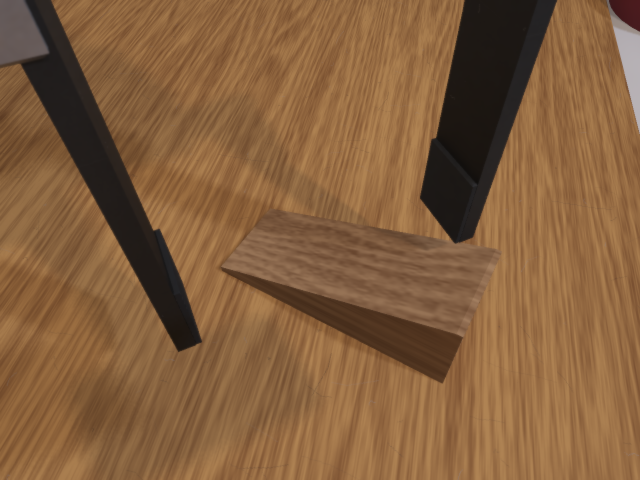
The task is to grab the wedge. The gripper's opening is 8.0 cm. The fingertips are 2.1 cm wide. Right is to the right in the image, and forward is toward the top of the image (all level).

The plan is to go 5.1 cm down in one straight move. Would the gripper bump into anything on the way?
Yes
